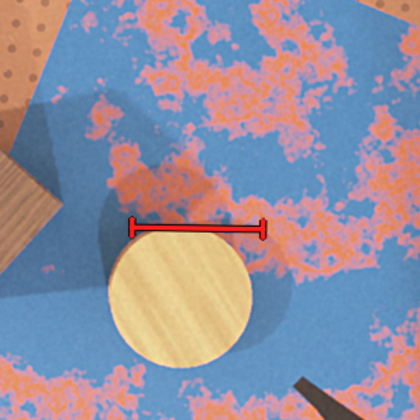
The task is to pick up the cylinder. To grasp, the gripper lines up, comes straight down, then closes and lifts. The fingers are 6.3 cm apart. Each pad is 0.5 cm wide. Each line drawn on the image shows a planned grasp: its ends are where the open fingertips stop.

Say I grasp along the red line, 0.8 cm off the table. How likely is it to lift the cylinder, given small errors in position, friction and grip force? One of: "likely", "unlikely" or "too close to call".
unlikely
